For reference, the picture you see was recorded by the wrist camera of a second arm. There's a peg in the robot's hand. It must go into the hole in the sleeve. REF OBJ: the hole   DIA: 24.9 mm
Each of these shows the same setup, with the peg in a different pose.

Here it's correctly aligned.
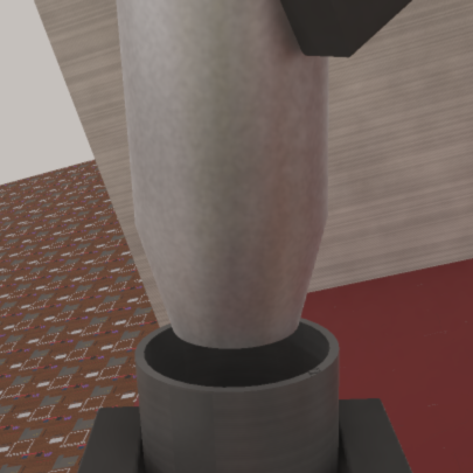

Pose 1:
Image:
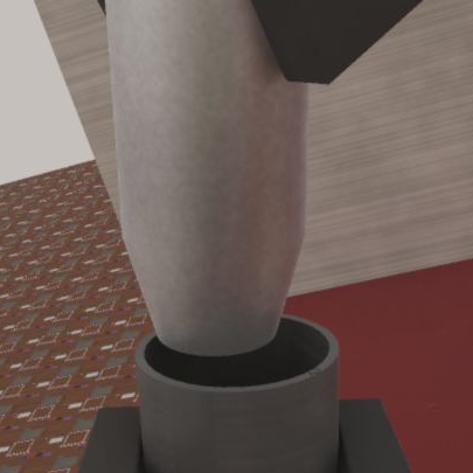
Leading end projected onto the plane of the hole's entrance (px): (216,333)
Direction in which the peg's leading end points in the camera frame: [0.02, 0.91, 0.41]

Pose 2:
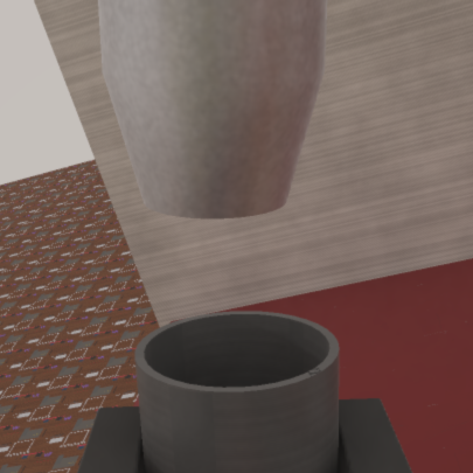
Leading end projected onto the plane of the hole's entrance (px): (223,369)
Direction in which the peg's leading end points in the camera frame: [0.01, 0.92, 0.39]

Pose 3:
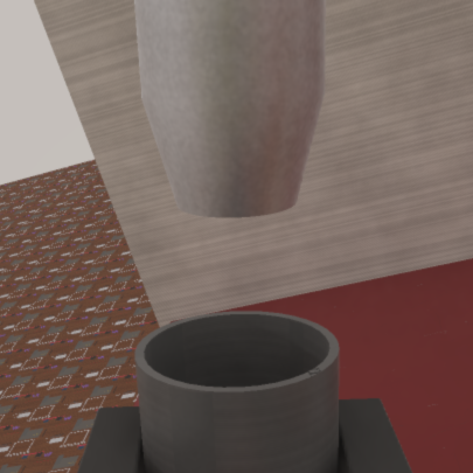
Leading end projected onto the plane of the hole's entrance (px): (241,315)
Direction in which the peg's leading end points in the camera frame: [0.04, 0.92, 0.38]

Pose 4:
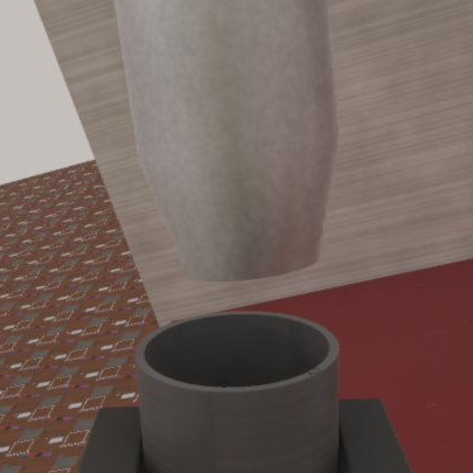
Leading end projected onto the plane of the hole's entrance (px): (255,356)
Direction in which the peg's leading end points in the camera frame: [0.12, 0.95, 0.28]

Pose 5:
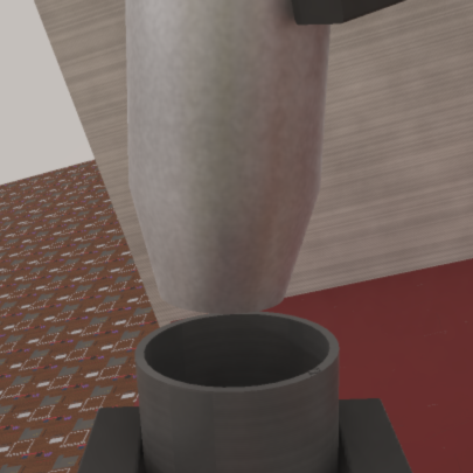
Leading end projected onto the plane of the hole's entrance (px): (224,341)
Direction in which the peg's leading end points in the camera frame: [-0.02, 0.93, 0.36]

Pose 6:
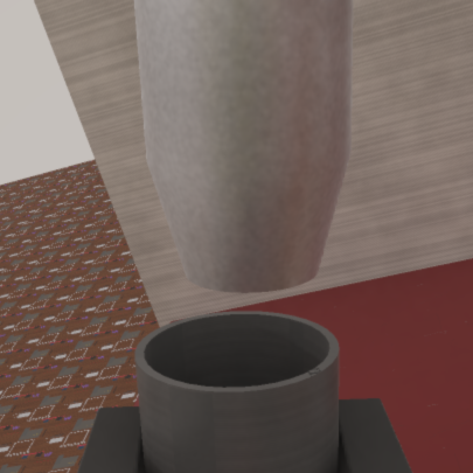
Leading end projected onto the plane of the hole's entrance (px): (254,355)
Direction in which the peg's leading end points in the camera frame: [0.04, 0.92, 0.38]

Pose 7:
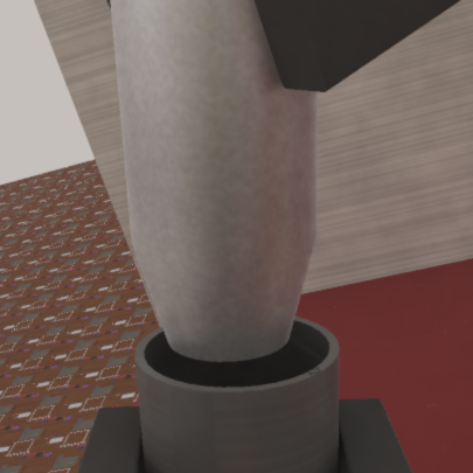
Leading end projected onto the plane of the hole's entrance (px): (228,338)
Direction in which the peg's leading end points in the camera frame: [0.04, 0.92, 0.38]
